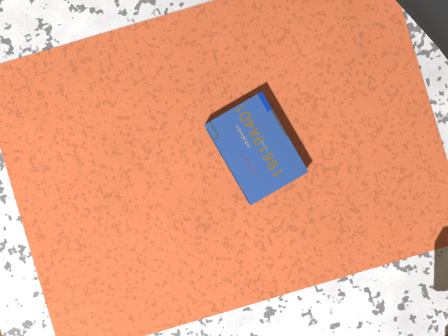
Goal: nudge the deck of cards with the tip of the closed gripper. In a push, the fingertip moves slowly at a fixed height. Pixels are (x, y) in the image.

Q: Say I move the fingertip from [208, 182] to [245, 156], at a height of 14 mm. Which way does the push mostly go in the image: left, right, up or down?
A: right

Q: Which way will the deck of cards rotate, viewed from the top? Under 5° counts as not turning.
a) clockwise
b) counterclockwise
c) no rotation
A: c
